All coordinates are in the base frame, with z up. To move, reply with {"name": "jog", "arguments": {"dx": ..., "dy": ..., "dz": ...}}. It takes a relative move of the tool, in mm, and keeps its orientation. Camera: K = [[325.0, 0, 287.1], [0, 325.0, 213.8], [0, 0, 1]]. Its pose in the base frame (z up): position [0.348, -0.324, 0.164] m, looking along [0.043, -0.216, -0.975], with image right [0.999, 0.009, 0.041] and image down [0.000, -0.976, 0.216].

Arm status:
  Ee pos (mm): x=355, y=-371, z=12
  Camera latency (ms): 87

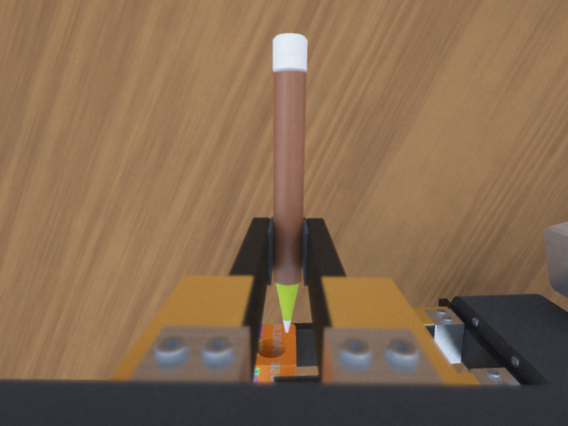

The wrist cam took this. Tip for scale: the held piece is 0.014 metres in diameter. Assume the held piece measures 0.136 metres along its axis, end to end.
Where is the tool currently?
x=355, y=-371, z=12
